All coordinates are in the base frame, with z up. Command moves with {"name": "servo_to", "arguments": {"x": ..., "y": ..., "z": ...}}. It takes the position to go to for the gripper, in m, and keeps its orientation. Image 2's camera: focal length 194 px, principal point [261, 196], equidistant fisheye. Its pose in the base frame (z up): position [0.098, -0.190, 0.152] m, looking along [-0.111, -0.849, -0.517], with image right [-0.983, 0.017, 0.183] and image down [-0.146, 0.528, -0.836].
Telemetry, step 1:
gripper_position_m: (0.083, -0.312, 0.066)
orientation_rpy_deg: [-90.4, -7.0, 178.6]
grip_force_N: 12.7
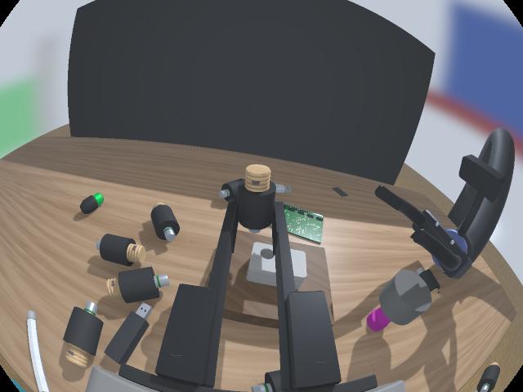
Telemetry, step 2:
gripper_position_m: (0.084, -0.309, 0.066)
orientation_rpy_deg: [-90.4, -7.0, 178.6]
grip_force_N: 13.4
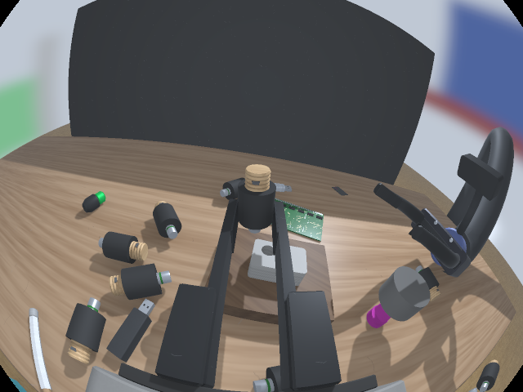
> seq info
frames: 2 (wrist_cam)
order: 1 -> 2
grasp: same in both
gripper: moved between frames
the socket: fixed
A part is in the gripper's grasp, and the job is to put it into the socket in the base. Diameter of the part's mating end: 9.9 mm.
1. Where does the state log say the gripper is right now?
(0.084, -0.309, 0.066)

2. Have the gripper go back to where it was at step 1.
{"name": "servo_to", "arguments": {"x": 0.083, "y": -0.312, "z": 0.066}}

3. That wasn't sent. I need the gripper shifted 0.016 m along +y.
{"name": "servo_to", "arguments": {"x": 0.084, "y": -0.293, "z": 0.066}}

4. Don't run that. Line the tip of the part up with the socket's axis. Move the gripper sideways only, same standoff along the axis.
{"name": "servo_to", "arguments": {"x": 0.071, "y": -0.299, "z": 0.066}}
